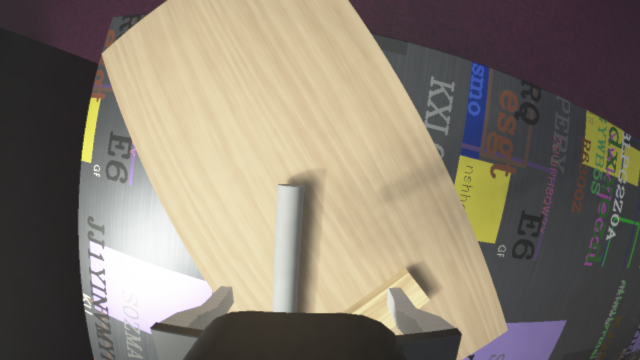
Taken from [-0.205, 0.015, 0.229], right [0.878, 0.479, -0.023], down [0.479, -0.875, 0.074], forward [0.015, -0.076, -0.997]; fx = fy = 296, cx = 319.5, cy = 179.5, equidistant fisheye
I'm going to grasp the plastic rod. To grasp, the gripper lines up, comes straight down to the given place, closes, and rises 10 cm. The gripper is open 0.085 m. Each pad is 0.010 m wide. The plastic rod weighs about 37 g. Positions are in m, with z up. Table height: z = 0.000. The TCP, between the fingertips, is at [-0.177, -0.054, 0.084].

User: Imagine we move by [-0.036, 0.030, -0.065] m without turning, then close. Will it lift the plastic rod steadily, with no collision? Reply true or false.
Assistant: false
